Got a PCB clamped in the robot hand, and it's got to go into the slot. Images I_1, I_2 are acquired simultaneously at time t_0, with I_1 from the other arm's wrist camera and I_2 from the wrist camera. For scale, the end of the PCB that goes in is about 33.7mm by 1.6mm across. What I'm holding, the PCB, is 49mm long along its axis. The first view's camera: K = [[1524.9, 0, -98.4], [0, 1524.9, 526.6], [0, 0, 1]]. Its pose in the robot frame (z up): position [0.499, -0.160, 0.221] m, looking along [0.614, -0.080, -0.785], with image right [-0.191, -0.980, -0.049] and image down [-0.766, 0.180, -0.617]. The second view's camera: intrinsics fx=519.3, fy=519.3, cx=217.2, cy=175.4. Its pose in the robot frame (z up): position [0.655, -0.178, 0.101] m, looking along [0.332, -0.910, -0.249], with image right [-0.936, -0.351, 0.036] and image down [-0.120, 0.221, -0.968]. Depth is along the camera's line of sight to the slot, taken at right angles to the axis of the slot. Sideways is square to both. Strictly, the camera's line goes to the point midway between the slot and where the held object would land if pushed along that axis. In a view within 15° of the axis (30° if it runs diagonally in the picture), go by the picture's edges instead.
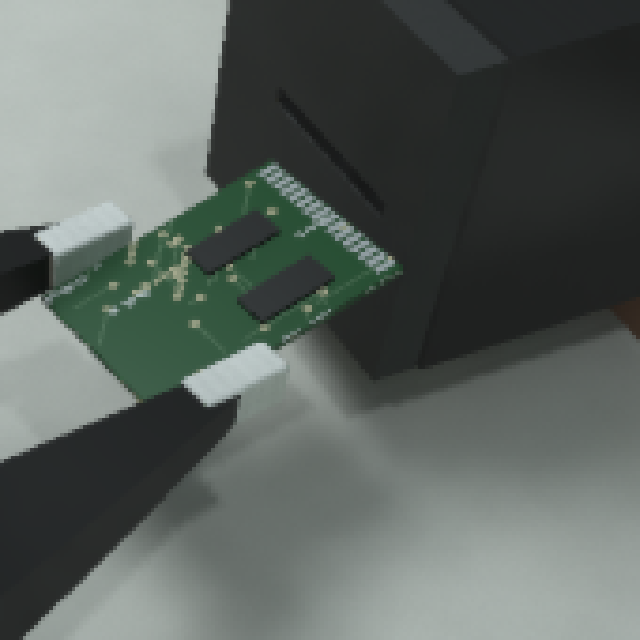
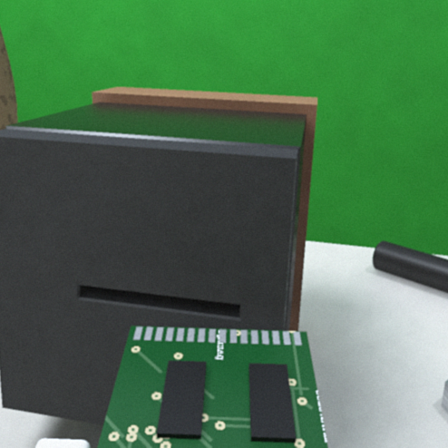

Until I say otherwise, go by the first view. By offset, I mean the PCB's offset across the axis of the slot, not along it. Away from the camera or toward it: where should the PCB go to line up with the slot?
Away from it
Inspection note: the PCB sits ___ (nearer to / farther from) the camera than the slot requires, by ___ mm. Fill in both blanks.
Nearer to, 9.7 mm
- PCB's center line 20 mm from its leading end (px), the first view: (239, 272)
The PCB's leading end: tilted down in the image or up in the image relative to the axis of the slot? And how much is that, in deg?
Up, 13 degrees
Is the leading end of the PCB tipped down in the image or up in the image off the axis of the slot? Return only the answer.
Up
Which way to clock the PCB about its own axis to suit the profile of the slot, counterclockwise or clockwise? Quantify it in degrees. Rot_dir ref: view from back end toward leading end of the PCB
0 degrees
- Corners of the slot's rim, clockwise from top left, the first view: (279, 88), (383, 204), (380, 217), (276, 102)
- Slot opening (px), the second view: (157, 301)
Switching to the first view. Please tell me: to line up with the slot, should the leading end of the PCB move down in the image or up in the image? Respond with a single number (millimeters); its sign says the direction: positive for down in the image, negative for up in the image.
-10.8
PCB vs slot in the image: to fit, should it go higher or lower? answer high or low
high
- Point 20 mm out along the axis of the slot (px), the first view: (226, 181)
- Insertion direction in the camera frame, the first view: [0.93, -0.31, 0.18]
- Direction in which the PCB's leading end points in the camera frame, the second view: [0.03, -0.40, 0.92]
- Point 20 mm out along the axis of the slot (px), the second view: (122, 356)
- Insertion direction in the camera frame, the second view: [0.19, -0.24, 0.95]
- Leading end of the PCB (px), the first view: (335, 214)
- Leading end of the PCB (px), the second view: (218, 331)
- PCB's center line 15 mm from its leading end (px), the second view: (215, 392)
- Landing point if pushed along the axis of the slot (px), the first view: (371, 203)
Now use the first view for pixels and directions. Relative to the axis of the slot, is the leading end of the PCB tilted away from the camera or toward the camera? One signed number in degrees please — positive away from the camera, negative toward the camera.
0
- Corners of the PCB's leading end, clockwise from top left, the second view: (131, 325), (306, 330), (305, 337), (131, 331)
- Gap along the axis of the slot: 7.0 mm
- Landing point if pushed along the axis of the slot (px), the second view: (224, 313)
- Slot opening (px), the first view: (327, 150)
